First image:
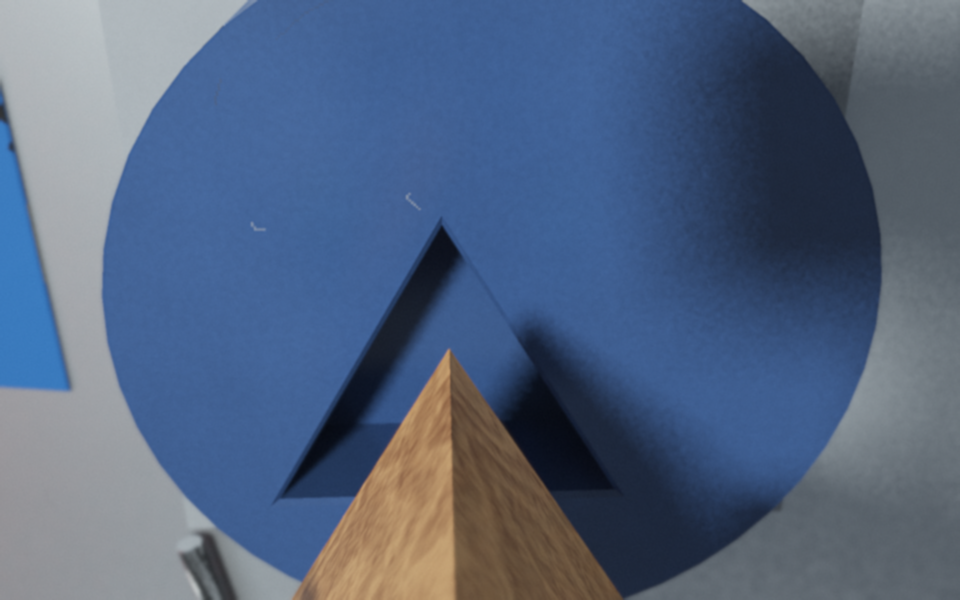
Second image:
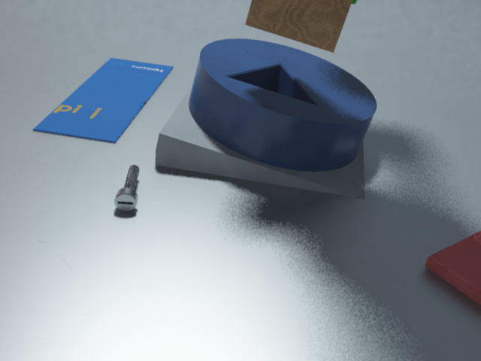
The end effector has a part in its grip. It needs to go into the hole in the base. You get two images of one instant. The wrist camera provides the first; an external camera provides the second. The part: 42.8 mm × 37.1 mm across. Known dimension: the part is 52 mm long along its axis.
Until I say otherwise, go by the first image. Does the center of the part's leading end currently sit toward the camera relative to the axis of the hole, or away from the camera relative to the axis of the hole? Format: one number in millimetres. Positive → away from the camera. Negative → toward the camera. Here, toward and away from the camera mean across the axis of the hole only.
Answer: 0.0

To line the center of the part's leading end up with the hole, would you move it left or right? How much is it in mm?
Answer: 0.5 mm left

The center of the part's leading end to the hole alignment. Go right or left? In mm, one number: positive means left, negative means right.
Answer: 0.5

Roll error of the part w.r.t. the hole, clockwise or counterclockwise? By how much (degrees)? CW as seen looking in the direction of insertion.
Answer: 0°
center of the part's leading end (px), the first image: (453, 553)
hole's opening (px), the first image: (446, 415)
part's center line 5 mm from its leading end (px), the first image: (454, 586)
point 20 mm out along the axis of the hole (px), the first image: (447, 514)
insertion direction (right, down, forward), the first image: [-0.04, -0.45, 0.89]
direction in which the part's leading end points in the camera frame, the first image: [-0.04, -0.44, 0.90]
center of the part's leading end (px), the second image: (291, 31)
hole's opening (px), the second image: (274, 80)
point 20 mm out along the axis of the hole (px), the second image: (286, 43)
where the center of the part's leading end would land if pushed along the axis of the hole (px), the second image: (275, 81)
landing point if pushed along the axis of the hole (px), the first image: (450, 415)
